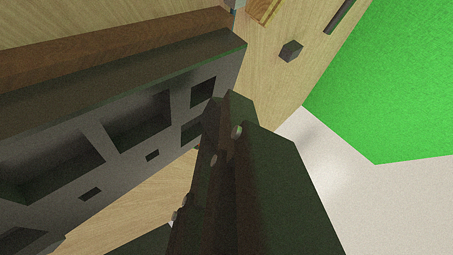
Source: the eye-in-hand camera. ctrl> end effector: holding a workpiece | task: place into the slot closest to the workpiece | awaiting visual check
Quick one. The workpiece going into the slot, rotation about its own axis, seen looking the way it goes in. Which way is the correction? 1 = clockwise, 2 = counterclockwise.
2

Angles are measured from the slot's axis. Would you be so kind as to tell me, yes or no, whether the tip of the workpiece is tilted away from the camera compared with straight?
Yes

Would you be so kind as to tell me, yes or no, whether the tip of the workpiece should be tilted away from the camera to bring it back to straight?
No

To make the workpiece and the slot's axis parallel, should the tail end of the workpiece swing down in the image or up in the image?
up

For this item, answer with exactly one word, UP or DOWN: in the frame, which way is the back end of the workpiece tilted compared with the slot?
DOWN

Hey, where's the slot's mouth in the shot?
(202, 92)

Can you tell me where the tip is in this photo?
(216, 108)

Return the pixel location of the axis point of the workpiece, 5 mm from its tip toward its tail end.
(219, 113)

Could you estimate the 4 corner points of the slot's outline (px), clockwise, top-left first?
(191, 87), (216, 75), (212, 96), (189, 109)

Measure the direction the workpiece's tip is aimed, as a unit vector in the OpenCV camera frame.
[-0.48, -0.71, 0.52]

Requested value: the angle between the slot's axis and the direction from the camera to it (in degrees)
61

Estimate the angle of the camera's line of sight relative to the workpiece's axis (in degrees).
52

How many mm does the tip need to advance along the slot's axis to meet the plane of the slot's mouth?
15.9 mm

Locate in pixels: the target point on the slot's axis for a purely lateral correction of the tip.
(217, 107)
